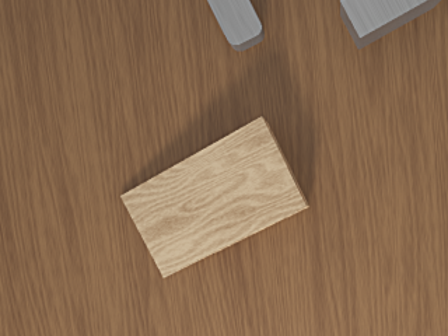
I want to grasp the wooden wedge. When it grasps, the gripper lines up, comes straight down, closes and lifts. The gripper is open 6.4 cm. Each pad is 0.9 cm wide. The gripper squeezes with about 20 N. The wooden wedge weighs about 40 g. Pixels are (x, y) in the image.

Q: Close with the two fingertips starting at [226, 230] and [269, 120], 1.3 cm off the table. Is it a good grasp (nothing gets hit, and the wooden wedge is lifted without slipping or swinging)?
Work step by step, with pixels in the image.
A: Way in: a finger hits the wooden wedge at [232, 233].
Answer: No.
